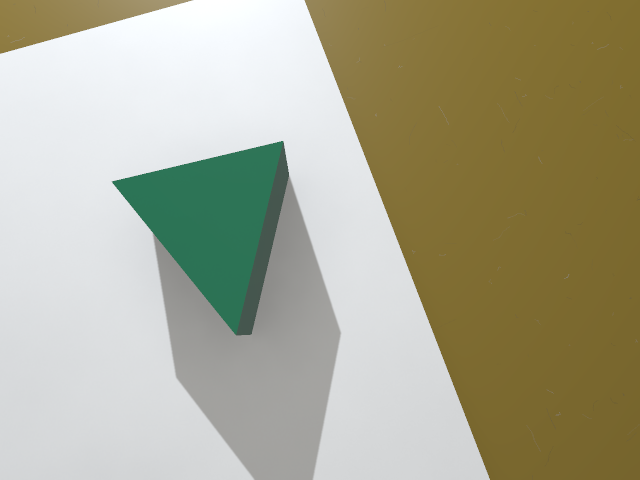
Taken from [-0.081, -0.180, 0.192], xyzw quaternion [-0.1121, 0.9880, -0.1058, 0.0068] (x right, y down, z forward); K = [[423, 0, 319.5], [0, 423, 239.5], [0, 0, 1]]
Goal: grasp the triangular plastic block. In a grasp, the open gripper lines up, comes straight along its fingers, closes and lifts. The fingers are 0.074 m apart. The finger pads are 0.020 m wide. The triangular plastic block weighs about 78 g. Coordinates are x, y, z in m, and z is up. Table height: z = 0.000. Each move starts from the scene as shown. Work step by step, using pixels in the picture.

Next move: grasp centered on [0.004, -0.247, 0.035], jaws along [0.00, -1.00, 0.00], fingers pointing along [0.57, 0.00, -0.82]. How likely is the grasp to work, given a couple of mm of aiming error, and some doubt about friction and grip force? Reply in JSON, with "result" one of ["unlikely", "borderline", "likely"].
Open fingertips: [117, 204] and [173, 40]
Their height above the table: 0.035 m
Way in: a finger hits the triangular plastic block at [144, 221].
Answer: {"result": "unlikely"}

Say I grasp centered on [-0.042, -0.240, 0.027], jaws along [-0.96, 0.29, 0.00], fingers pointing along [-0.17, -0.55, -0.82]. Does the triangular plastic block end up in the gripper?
Open fingertips: [181, 124] and [334, 209]
Their height above the table: 0.027 m
Way in: clear.
The fingers overlap it by 0.019 m from their tips.
They meet a corner or a slope.
That's too steep for friction to hold.
Answer: No
